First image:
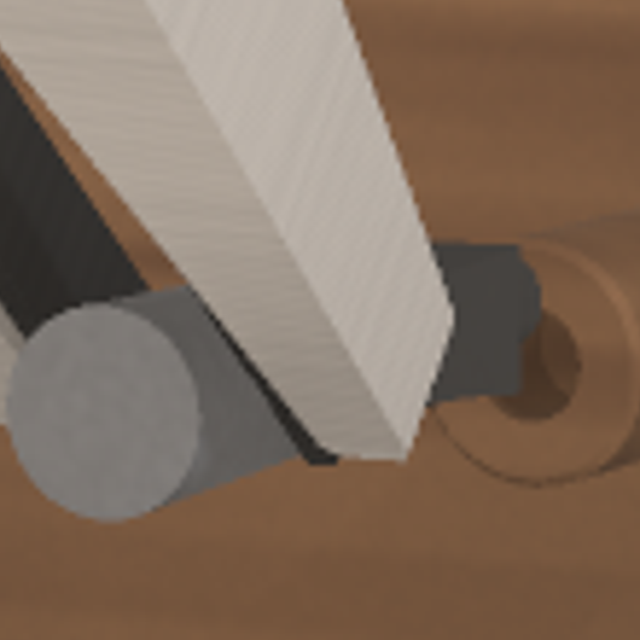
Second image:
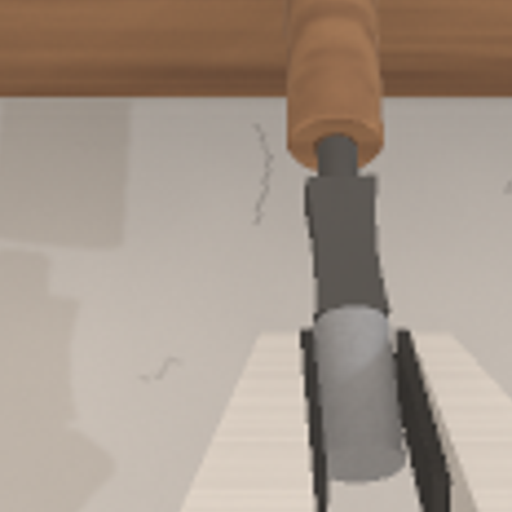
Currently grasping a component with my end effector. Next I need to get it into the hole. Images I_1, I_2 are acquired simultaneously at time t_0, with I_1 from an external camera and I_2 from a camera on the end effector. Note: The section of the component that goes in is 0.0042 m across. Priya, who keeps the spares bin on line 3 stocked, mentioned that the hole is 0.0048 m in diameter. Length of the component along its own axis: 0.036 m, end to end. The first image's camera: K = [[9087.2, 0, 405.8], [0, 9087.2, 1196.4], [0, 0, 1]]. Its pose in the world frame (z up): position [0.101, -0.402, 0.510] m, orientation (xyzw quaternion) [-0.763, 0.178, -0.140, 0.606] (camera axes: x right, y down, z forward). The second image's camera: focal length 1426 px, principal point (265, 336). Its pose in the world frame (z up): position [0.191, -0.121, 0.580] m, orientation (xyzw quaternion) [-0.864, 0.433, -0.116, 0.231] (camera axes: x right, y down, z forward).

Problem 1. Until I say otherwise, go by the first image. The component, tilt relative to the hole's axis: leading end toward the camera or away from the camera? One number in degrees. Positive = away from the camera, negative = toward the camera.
2.1
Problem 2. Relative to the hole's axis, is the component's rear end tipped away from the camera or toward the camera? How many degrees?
2.1° toward
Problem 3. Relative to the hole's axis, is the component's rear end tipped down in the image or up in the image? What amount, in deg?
0.6° down
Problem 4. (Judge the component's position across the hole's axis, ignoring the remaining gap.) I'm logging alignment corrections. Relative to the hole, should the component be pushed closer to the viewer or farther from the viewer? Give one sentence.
It should be pushed farther from the viewer.
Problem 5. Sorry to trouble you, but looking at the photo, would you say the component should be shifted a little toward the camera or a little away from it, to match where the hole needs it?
away
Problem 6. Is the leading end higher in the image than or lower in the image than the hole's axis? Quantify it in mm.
2.9 mm higher
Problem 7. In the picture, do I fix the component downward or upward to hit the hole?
Fix it downward in the picture.
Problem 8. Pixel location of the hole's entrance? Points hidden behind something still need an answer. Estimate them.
(528, 364)
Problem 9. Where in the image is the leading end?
(501, 297)
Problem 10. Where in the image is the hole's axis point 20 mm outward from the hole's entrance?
(301, 427)
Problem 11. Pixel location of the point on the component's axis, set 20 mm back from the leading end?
(289, 358)
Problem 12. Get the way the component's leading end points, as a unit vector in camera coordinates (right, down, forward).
[0.42, -0.21, 0.88]
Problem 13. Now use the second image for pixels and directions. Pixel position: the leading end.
(336, 146)
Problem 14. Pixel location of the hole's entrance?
(335, 146)
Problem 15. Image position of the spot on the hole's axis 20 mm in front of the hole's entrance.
(340, 308)
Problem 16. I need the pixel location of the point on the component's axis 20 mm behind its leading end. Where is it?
(349, 312)
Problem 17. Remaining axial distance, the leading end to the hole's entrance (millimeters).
2.3 mm
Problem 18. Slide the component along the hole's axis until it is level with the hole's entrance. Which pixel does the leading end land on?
(335, 128)
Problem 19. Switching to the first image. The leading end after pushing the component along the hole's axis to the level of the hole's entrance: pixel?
(526, 290)
